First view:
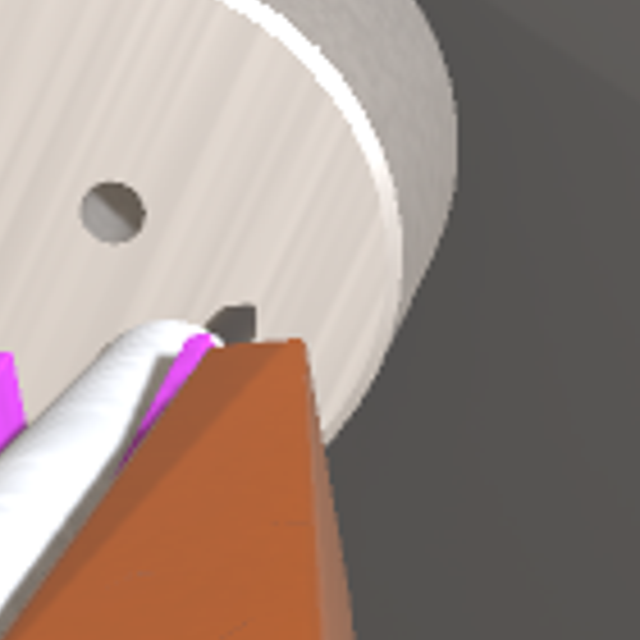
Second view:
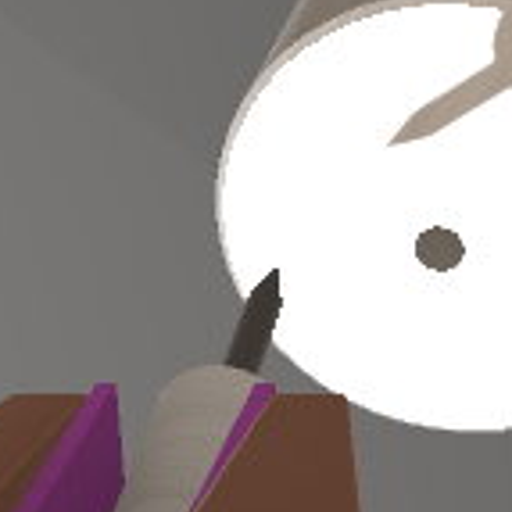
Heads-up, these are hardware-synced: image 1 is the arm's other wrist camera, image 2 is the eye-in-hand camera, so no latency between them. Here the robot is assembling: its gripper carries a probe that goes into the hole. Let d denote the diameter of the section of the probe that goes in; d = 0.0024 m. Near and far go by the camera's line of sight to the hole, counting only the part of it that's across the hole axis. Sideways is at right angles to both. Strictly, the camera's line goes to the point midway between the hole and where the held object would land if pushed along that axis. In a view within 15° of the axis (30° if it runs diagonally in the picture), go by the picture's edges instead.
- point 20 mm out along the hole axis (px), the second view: (385, 405)
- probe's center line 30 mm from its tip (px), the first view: (70, 512)
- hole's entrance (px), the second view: (439, 249)
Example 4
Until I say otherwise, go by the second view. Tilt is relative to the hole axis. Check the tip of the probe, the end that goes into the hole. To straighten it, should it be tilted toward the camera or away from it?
Away from it
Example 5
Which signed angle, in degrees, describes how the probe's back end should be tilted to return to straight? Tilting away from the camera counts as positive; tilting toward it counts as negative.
-6°
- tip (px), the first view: (252, 307)
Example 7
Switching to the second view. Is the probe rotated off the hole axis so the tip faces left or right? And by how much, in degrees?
left, 3°
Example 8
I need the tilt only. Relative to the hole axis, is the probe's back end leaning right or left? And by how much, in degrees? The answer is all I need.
right, 3°
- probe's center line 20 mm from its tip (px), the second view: (204, 469)
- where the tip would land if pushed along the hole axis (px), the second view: (302, 211)
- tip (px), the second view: (276, 269)
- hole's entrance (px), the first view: (112, 212)
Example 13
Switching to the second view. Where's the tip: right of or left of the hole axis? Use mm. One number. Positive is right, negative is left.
-9.9
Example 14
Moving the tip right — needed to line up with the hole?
yes
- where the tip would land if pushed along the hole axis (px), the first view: (287, 247)
